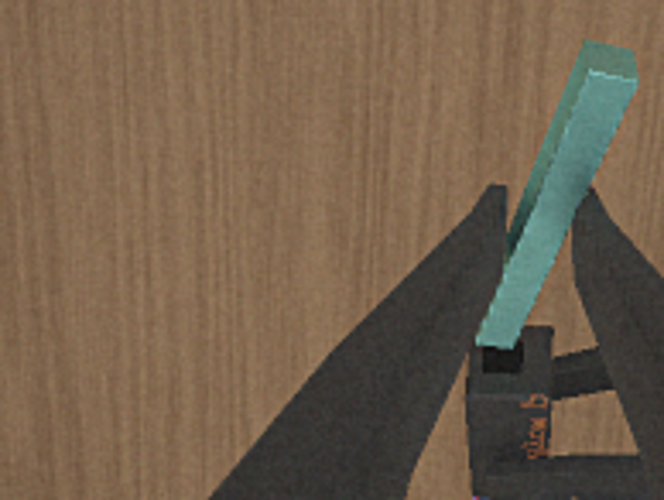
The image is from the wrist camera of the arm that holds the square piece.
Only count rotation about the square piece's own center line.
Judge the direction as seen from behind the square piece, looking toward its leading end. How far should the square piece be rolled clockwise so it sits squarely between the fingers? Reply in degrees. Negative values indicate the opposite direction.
5
